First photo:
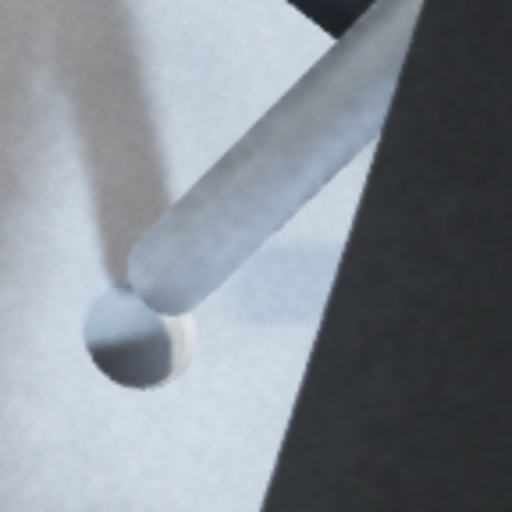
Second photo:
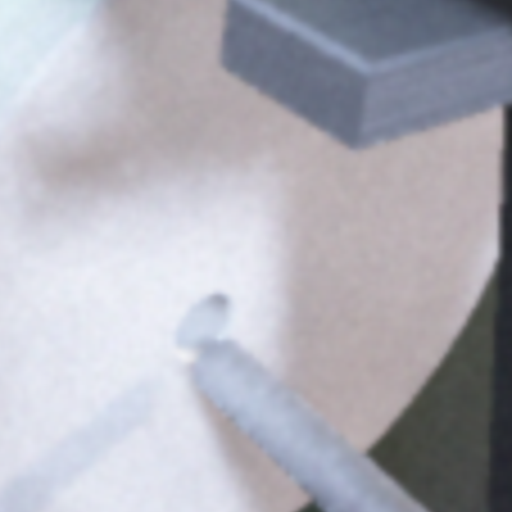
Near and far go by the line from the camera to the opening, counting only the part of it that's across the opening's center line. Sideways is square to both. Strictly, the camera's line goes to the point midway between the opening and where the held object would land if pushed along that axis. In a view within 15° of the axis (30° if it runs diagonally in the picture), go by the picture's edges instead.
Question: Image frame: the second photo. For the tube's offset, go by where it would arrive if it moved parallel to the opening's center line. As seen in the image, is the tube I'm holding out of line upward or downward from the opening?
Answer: downward
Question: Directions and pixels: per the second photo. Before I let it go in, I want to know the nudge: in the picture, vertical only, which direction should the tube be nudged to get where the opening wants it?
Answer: Up
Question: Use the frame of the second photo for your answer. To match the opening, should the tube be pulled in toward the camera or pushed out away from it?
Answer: Pulled in
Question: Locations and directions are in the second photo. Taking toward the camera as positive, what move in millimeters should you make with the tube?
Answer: 2.8 mm
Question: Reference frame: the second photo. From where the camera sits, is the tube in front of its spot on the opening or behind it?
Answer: behind
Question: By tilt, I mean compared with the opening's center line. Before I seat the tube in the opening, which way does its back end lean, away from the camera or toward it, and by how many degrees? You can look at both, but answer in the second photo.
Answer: Toward the camera, by 5.5 degrees.
